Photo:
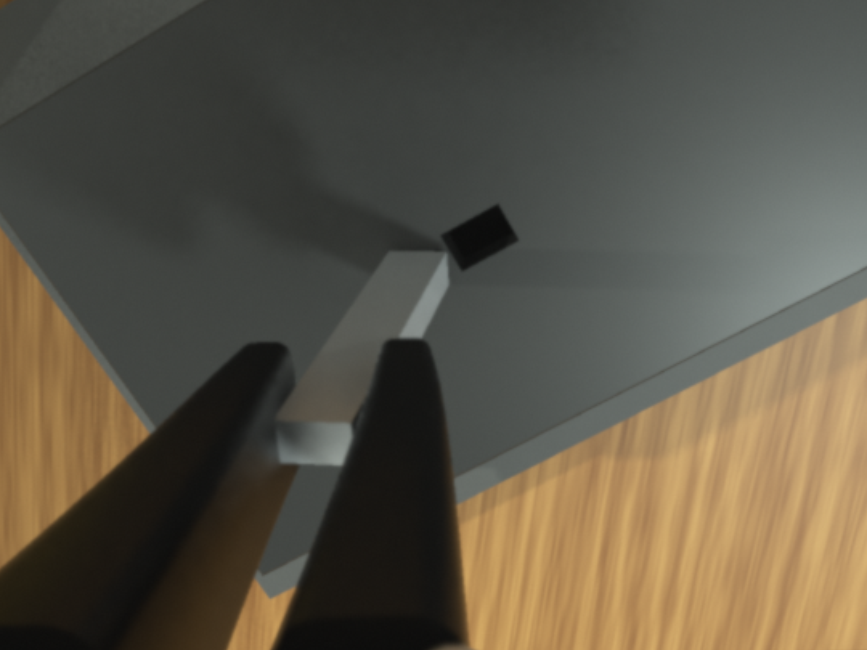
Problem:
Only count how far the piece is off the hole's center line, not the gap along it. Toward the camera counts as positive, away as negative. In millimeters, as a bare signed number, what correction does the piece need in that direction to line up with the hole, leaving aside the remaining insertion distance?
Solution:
5.9
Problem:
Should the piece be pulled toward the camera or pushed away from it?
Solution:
pulled
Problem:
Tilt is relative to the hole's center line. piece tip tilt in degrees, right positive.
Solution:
7
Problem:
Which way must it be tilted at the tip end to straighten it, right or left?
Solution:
left
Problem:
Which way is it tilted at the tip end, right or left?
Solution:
right
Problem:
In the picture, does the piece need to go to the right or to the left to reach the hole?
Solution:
It needs to go to the right.
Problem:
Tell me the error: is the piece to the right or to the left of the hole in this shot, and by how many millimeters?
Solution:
To the left, 7.7 millimeters
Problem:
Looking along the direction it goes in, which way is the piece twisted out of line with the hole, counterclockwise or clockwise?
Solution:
It's twisted 27° clockwise out of line.
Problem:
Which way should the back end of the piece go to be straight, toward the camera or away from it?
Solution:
Toward the camera, by 7°.
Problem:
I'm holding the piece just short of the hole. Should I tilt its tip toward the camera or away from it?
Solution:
Away from the camera.
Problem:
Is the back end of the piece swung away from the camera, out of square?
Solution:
Yes
